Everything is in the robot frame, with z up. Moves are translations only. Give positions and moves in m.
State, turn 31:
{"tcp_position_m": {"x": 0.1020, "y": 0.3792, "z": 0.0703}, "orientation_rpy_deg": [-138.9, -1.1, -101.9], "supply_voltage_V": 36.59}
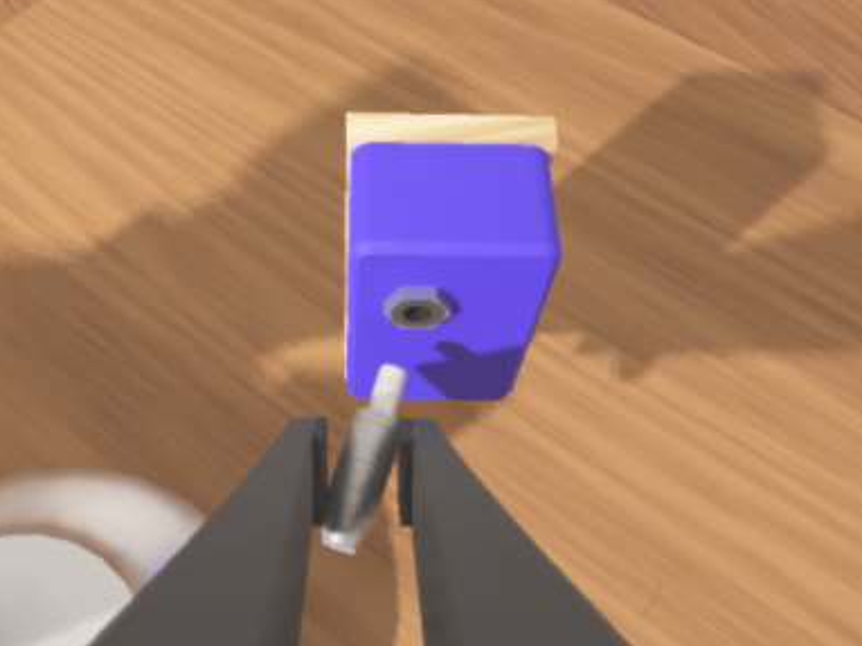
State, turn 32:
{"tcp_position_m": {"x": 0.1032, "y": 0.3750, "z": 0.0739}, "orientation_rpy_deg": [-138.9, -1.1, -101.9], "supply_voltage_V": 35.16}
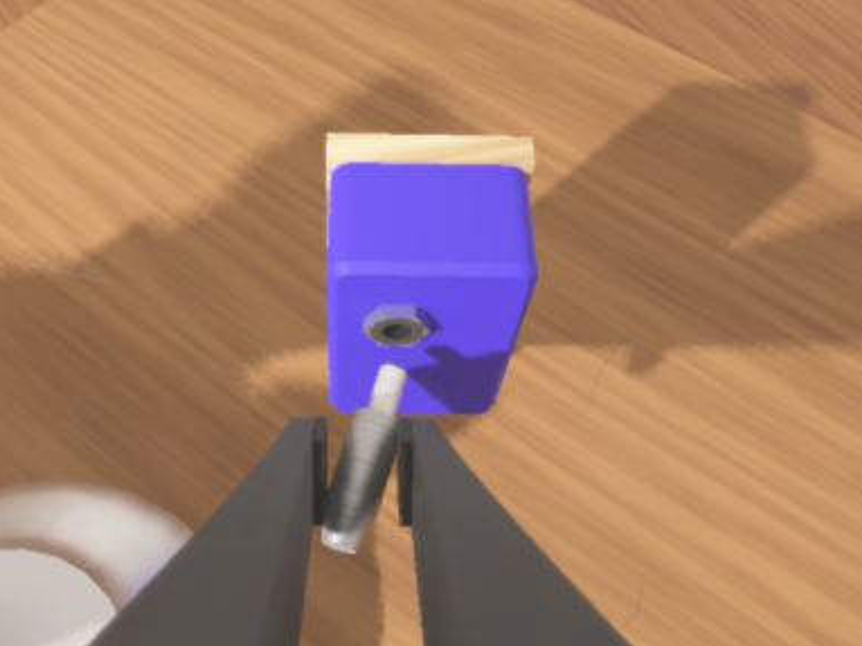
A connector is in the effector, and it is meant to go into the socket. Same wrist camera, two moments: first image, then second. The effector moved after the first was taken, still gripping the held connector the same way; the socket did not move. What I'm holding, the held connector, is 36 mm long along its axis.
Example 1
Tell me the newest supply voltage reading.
35.16 V
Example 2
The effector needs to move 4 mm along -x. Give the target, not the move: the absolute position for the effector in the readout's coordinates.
{"x": 0.0992, "y": 0.3750, "z": 0.0739}
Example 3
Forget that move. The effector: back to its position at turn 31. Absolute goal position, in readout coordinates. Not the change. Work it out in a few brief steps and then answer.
Now at {"x": 0.1032, "y": 0.3750, "z": 0.0739}
Move by {"x": -0.0012, "y": 0.0042, "z": -0.0036}
x: 0.1032 - 0.0012 = 0.1020
y: 0.3750 + 0.0042 = 0.3792
z: 0.0739 - 0.0036 = 0.0703
Answer: {"x": 0.1020, "y": 0.3792, "z": 0.0703}
